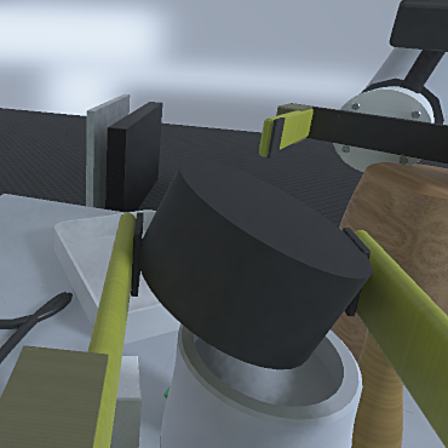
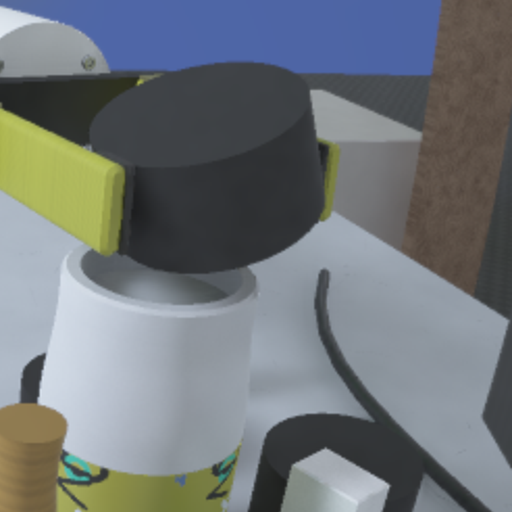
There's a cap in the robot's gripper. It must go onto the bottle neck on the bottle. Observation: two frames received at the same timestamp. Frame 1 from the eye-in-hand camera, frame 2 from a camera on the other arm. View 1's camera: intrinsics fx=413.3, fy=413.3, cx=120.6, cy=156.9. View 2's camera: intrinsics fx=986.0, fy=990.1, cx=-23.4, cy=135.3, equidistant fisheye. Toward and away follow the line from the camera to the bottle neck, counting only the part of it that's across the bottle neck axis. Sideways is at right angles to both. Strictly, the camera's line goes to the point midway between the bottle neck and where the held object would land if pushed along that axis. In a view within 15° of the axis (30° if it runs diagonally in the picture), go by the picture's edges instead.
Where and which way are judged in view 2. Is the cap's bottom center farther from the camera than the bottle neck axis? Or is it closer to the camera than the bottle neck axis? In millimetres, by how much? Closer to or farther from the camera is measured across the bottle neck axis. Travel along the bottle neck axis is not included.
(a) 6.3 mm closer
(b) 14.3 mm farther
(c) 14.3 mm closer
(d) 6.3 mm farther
d
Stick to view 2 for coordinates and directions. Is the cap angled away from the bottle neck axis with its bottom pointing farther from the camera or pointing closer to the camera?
farther
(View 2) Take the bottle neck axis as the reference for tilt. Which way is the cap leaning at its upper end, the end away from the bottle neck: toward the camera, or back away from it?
Toward the camera
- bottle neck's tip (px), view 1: (264, 345)
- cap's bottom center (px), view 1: (221, 289)
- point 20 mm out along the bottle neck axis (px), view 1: (274, 287)
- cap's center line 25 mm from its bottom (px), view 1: (263, 220)
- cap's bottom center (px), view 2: (219, 211)
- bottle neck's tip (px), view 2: (161, 270)
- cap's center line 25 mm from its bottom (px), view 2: (201, 124)
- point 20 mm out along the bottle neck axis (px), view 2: (170, 196)
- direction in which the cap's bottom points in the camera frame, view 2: [0.28, 0.88, 0.39]
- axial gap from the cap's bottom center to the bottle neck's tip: 15.7 mm
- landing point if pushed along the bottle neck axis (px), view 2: (211, 267)
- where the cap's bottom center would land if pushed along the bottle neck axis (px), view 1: (216, 333)
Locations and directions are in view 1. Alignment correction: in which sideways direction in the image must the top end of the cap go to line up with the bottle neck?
Left
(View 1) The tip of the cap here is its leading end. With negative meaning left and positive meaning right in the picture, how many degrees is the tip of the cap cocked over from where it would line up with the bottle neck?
-21°
